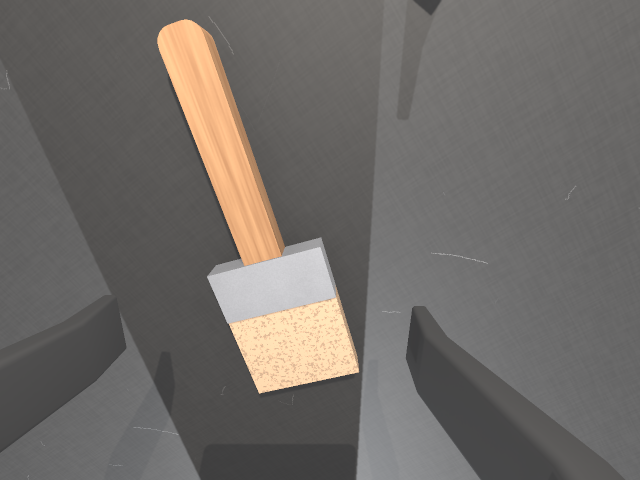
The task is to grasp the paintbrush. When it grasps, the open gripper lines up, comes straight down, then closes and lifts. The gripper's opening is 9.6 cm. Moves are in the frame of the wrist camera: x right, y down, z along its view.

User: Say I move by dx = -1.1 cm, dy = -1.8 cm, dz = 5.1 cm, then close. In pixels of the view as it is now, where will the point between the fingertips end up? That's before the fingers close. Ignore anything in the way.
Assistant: (258, 263)

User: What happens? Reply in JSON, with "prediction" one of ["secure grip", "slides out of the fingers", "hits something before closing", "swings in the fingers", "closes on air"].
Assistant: {"prediction": "secure grip"}

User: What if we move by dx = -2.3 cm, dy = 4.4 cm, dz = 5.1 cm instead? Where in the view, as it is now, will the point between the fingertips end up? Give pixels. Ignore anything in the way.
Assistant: (234, 389)

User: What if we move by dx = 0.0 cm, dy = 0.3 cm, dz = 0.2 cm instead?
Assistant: (265, 335)
